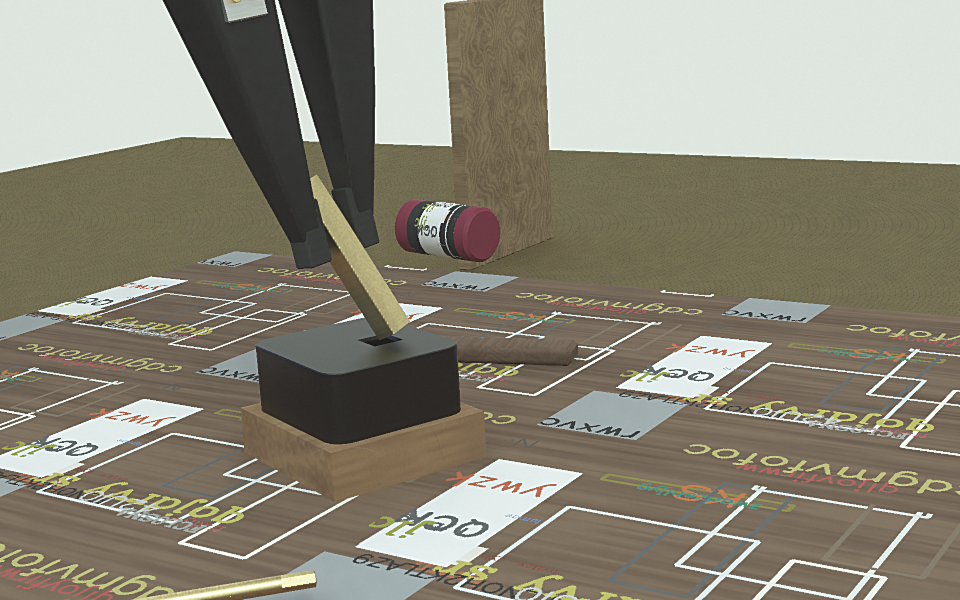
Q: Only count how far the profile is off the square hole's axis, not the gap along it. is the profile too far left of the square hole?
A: no
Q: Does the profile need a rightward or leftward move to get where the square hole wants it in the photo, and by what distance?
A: Leftward, 5.5 mm
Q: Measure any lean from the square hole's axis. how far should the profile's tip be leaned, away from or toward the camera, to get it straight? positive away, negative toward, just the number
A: +7°
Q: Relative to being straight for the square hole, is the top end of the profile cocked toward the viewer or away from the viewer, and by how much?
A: Away from the viewer, 7°
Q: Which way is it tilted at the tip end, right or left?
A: right
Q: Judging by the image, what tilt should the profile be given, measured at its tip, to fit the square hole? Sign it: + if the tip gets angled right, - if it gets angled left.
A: -28°
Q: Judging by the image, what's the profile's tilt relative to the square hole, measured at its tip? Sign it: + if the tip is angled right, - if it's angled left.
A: 28°
